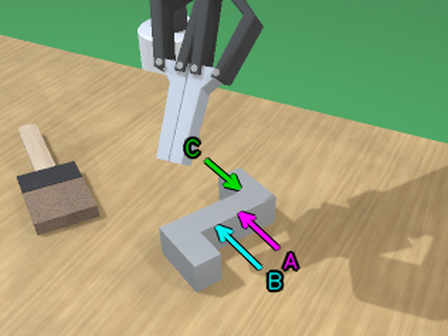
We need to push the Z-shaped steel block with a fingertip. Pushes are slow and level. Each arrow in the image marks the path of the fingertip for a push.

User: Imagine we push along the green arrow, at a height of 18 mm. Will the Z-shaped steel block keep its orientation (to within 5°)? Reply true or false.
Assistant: false
